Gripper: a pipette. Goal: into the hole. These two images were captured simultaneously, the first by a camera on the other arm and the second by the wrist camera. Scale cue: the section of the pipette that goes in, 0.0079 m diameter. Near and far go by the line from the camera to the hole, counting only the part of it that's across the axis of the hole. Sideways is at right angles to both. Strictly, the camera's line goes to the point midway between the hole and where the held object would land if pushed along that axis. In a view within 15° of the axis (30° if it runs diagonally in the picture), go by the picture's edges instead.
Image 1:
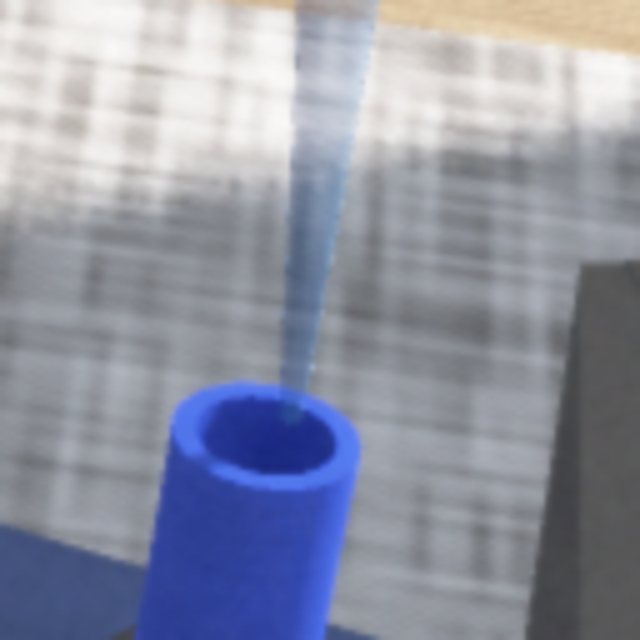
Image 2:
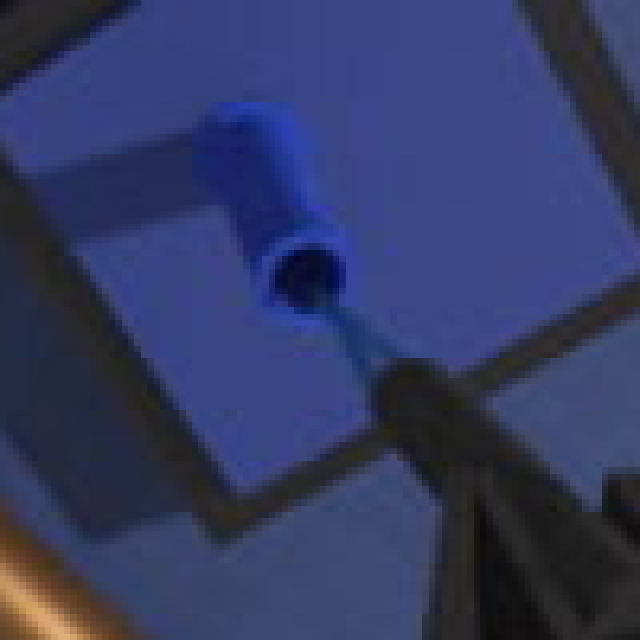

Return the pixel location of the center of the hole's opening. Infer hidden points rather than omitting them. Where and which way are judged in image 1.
[266, 435]
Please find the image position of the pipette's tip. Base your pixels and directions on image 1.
[290, 418]
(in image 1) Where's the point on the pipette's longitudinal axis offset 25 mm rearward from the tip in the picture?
[329, 77]
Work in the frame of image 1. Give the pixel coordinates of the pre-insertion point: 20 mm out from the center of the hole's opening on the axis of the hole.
[312, 189]
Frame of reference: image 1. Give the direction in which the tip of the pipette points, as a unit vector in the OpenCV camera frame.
[-0.02, 0.91, 0.41]
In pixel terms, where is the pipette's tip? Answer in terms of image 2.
[317, 295]
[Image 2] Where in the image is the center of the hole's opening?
[307, 280]
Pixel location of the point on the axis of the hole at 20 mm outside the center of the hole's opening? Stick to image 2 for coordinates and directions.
[335, 340]
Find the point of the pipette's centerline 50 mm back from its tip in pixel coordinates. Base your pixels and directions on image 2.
[406, 392]
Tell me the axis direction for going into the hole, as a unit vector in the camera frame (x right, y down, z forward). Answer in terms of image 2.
[0.00, -0.49, 0.87]
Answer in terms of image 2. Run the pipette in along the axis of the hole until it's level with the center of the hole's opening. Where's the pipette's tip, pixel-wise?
[314, 289]
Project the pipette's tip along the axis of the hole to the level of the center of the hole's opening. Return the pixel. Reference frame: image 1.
[285, 445]
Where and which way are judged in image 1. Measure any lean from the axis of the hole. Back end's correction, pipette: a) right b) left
a
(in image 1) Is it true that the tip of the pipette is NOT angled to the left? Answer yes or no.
yes
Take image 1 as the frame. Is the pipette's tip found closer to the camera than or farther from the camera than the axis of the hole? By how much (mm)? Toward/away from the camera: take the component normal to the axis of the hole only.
Closer, 1 mm
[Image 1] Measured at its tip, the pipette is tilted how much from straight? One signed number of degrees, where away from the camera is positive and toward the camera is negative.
-9°
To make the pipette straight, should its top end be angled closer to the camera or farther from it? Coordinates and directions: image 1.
It should be angled closer to the camera.
